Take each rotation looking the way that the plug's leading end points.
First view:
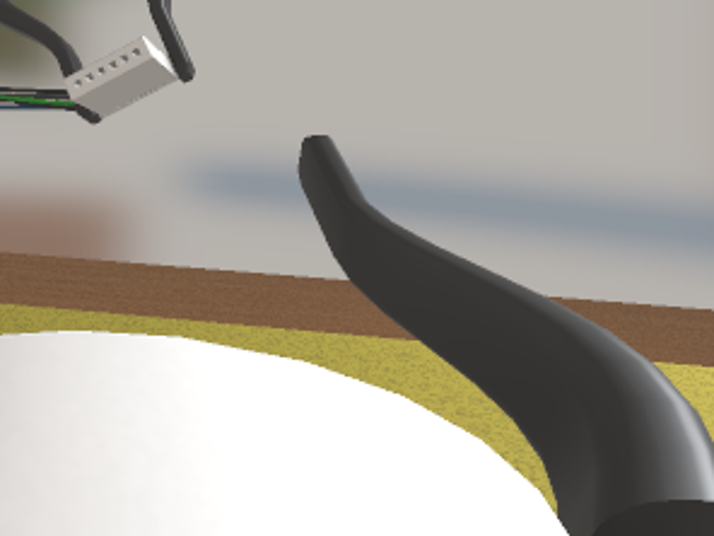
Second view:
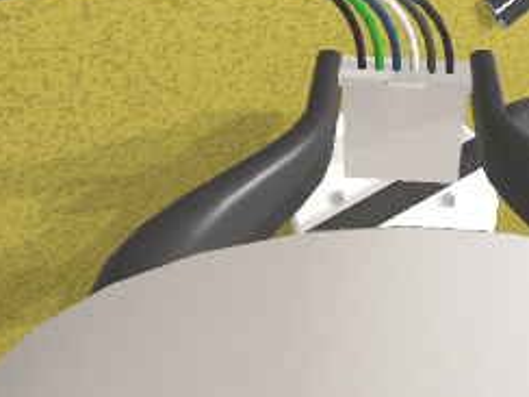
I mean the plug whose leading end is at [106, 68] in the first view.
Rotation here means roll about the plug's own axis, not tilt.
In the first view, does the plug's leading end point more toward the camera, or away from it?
Toward
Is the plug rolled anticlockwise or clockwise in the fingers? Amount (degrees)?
Clockwise, 2°
